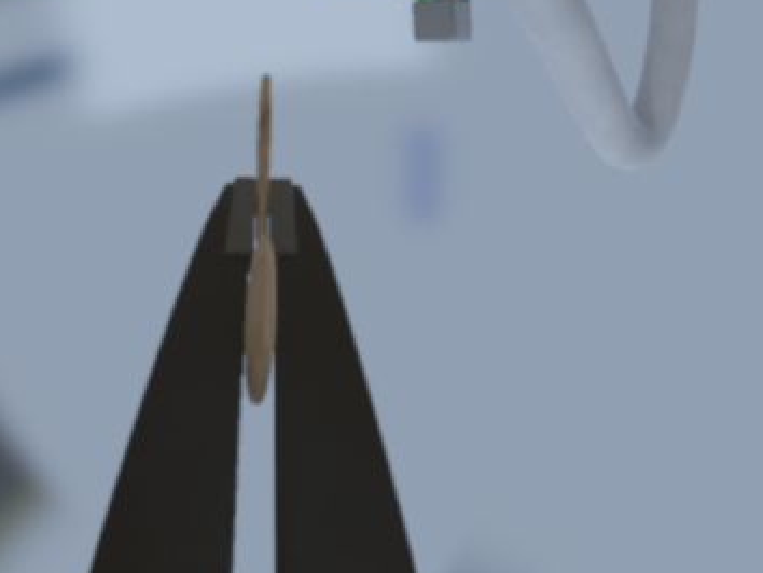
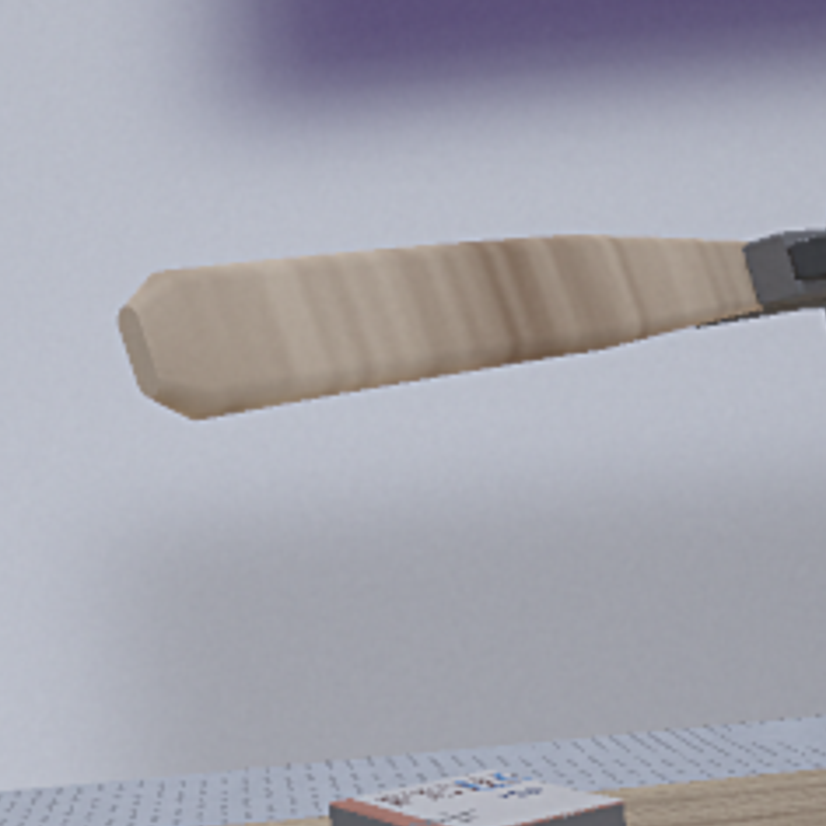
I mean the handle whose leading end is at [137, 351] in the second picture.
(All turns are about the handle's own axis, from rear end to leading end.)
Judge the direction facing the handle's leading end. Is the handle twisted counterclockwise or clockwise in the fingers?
Counterclockwise
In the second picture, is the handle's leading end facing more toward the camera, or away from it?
Toward
